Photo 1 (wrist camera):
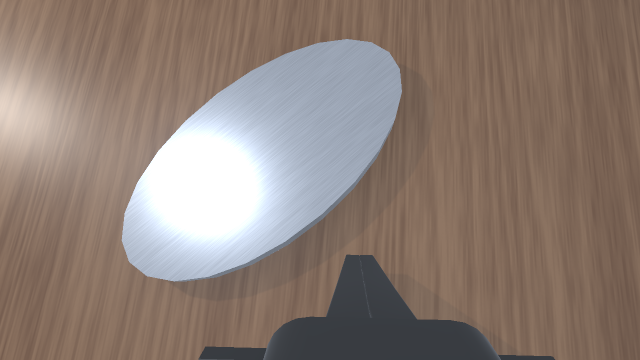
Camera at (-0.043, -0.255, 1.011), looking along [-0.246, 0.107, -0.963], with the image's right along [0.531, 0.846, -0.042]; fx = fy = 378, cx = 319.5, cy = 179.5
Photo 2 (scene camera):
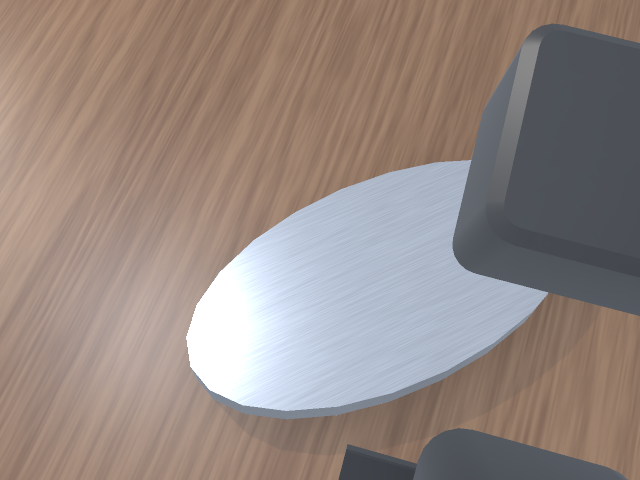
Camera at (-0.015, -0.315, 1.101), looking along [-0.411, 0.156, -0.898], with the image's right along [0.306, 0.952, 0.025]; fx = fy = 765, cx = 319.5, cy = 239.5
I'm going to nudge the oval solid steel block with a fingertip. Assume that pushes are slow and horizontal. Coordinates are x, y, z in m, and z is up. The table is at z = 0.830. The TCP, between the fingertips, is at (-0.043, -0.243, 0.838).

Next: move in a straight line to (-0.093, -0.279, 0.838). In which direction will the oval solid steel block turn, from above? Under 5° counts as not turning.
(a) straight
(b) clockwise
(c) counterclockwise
b

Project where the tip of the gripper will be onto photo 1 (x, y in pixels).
(234, 217)

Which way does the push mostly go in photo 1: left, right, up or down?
left

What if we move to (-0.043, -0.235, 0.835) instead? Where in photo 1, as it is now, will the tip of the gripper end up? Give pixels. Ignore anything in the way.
(373, 259)

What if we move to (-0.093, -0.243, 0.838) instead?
(300, 177)

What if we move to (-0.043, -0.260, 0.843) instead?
(326, 289)
